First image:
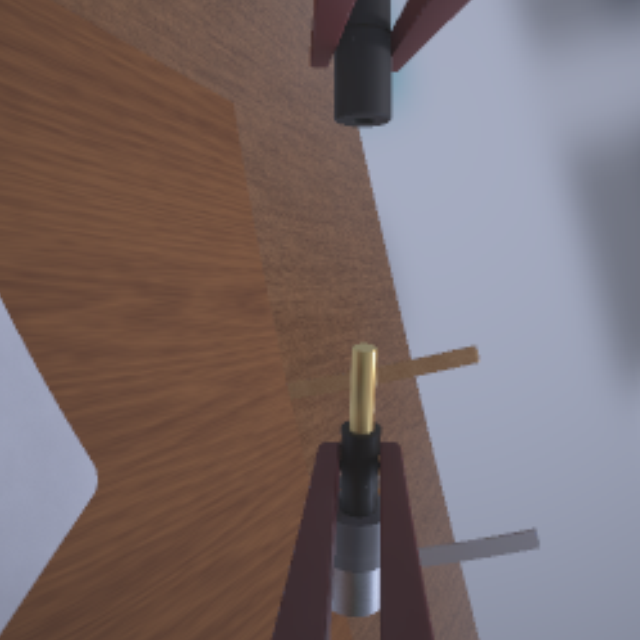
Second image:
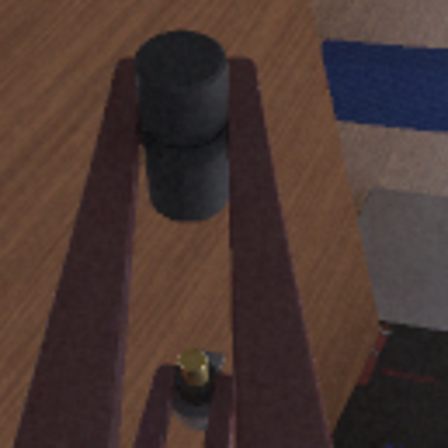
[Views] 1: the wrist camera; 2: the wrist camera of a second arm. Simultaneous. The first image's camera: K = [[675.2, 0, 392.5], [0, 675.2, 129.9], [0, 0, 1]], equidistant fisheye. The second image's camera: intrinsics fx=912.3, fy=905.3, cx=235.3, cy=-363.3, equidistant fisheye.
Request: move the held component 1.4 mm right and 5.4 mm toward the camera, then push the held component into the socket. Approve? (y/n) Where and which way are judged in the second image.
No. That move goes the wrong way. Swing the held component's tail end 15 degrees toward the camera, pivoting on its leading end. Shift the held component 1.4 mm right and 5.4 mm away from the camera. Then guide it straight in.
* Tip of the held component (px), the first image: (364, 347)
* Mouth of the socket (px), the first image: (362, 120)
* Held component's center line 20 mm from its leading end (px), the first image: (359, 464)
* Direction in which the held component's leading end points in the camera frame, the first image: [0.05, -1.00, -0.03]
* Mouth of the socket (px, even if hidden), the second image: (189, 194)
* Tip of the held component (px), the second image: (192, 359)
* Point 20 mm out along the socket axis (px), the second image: (195, 277)
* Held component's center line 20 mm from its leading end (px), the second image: (196, 382)
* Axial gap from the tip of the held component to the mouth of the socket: 35.4 mm
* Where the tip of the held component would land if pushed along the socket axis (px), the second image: (180, 230)
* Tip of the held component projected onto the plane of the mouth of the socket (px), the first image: (362, 112)
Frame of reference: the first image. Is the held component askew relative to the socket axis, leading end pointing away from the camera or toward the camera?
Toward
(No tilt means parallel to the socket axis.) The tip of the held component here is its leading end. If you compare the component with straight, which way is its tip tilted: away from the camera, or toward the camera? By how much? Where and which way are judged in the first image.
Toward the camera, 15 degrees
